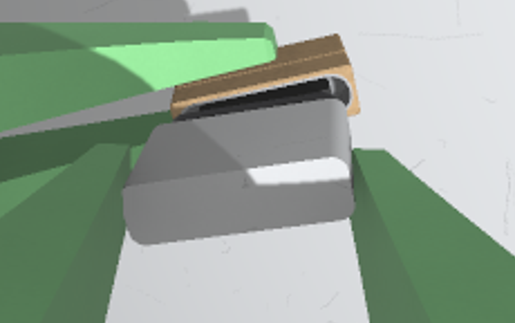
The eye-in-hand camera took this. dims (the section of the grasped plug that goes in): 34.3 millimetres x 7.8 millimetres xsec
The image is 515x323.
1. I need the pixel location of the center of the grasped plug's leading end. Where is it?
[254, 120]

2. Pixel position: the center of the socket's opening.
[265, 109]

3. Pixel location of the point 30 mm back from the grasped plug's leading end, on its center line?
[237, 193]

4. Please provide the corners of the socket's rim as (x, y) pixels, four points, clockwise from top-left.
[177, 109], [345, 72], [352, 109], [188, 145]

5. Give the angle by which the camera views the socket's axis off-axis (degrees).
21°

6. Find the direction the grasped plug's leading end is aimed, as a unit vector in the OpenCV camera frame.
[0.09, -0.39, 0.92]

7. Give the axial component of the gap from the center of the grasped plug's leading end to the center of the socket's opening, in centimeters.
0.41 cm

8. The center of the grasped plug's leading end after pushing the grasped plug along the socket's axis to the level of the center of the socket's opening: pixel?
[254, 113]

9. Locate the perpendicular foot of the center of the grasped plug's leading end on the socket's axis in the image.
[265, 117]

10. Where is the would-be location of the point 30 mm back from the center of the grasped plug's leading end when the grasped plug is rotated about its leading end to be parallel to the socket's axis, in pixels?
[256, 190]

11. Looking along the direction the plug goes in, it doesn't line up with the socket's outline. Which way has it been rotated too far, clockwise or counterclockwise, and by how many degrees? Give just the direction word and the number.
clockwise 2

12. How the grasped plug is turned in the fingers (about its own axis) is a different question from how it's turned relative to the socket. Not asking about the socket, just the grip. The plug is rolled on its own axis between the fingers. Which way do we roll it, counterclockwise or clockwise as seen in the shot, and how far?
Clockwise, 13°

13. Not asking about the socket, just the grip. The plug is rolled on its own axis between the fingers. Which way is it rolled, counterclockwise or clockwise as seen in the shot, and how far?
Counterclockwise, 13°

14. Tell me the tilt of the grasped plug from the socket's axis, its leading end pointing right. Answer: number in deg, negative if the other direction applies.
6

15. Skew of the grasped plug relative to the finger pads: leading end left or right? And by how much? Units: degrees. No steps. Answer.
Right, 6°

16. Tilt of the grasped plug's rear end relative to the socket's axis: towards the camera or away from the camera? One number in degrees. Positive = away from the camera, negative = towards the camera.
1

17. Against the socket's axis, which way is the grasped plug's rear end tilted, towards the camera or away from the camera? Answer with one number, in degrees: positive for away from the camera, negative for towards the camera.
1
